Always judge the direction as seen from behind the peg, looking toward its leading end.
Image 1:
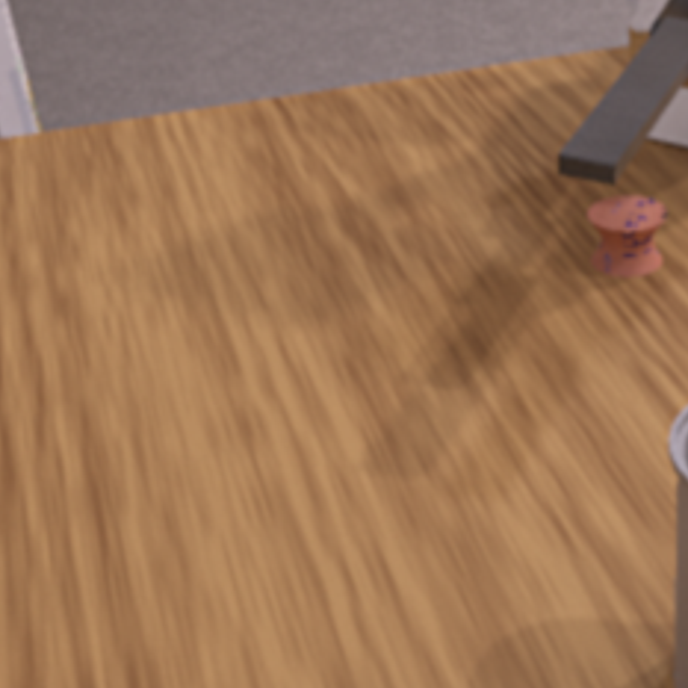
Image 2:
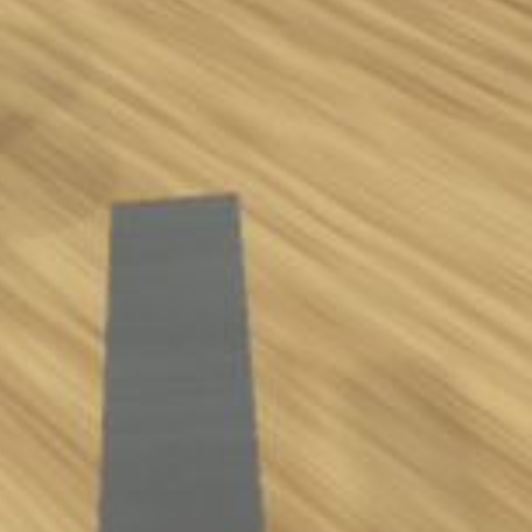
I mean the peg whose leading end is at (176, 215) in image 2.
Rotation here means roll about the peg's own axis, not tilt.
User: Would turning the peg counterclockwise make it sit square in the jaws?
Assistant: No
